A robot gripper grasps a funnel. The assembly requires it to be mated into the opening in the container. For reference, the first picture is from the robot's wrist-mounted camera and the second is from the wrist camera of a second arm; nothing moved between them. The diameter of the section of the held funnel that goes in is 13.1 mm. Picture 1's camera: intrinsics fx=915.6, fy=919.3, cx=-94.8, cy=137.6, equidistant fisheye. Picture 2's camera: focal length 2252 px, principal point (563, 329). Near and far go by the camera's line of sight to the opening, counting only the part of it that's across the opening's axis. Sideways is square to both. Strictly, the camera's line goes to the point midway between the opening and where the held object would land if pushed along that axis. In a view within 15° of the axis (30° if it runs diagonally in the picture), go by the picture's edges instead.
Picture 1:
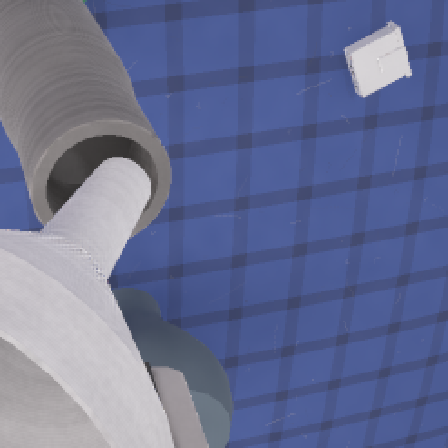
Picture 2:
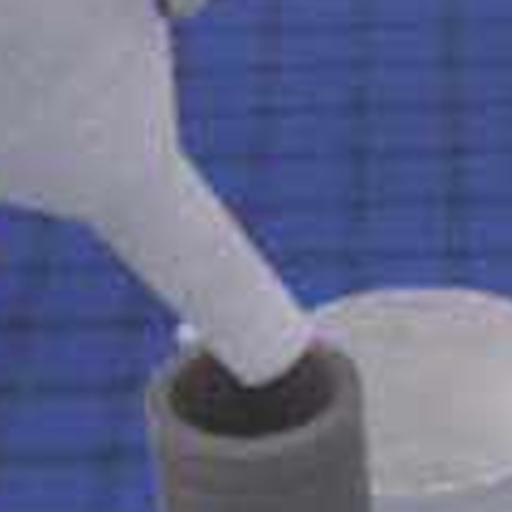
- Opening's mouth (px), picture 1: (102, 186)
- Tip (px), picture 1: (122, 184)
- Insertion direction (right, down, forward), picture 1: [-0.02, -0.44, 0.90]
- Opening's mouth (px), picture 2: (254, 388)
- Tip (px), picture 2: (276, 351)
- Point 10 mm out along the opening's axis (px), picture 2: (247, 317)
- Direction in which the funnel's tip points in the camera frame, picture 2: [0.53, 0.70, 0.48]
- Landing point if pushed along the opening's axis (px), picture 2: (278, 377)
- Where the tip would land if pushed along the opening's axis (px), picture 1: (117, 174)

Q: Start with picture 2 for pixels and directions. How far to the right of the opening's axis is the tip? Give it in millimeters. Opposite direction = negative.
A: 3

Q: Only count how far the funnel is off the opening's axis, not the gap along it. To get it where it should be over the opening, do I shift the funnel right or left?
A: left

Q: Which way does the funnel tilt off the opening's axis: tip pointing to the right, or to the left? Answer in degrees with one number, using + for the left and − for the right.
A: -32

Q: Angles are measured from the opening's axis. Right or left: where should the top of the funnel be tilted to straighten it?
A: right

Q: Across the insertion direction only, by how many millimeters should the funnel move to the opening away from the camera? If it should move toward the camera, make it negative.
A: -2 mm

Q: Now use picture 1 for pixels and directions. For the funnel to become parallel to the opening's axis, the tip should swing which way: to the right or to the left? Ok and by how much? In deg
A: 30° left

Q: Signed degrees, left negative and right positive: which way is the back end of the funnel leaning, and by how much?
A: -30°

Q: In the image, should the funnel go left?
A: Yes
